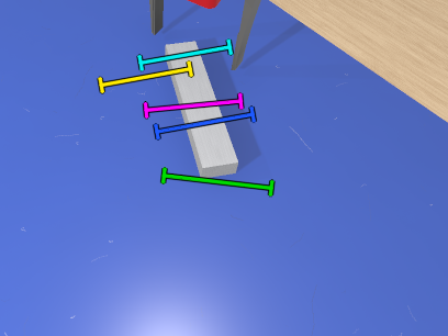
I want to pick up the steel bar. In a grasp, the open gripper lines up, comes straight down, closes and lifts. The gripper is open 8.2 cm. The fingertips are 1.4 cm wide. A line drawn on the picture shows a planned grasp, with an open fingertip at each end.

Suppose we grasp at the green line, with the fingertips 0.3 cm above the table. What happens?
A finger catches its edge, and pushes it aside.
